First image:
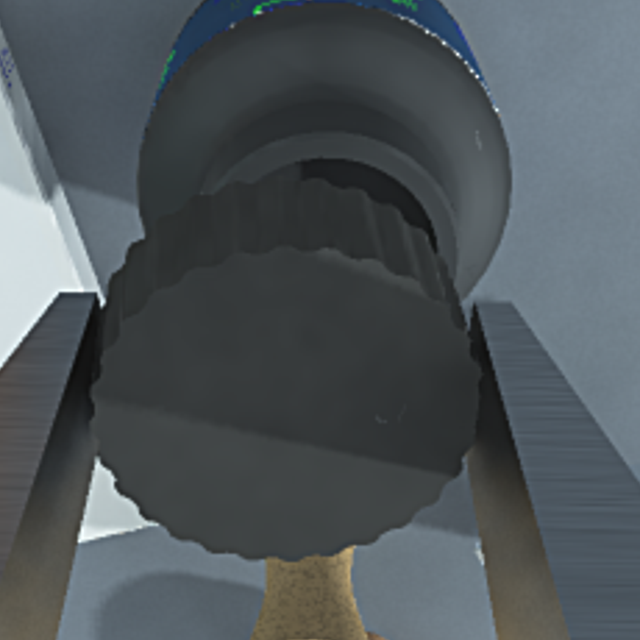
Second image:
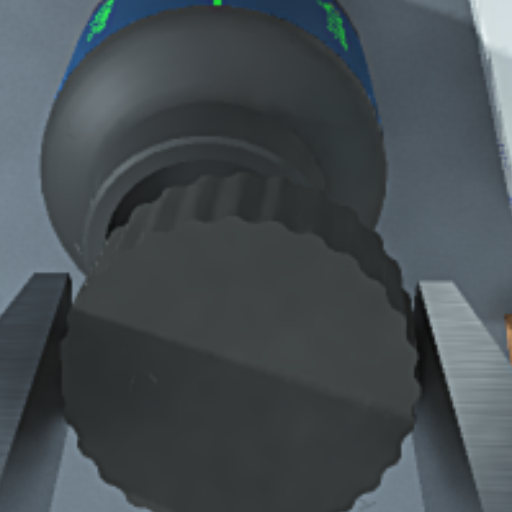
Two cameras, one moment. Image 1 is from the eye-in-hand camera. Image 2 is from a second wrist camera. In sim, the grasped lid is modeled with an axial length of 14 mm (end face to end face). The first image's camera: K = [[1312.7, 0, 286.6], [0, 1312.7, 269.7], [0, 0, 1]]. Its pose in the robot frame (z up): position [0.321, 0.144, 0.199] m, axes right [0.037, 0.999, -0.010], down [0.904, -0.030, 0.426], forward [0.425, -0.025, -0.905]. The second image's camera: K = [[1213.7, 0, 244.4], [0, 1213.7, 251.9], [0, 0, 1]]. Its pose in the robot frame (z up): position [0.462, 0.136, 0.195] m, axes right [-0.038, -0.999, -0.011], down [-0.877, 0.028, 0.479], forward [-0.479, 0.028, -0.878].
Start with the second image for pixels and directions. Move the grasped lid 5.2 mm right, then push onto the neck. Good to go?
Not yet. That move goes the wrong way. Tilt the grasped lid's back end 4° right and 6° farther from the camera, pivoting on its leading end. Move the grasped lid 5.2 mm left. Then guide it straight on.
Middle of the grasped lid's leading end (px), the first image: (280, 336)
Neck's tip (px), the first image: (326, 262)
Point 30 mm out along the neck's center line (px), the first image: (331, 391)
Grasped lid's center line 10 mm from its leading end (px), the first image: (285, 393)
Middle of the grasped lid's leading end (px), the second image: (246, 329)
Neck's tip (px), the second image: (207, 253)
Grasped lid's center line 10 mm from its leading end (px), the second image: (239, 370)
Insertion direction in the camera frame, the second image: [0.01, -0.48, 0.88]
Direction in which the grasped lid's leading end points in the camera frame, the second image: [0.08, -0.38, 0.92]
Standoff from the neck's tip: 18.5 mm
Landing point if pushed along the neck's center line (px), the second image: (248, 253)
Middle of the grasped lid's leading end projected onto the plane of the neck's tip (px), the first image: (282, 263)

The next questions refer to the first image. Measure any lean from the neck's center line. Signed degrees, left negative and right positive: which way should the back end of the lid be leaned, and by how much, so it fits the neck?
-4°

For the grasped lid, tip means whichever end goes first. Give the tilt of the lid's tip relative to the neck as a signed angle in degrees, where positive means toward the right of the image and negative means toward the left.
-4°

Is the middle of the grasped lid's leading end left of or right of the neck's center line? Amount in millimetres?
5.2 mm left

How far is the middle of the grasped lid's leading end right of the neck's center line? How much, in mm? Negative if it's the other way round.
-5.2
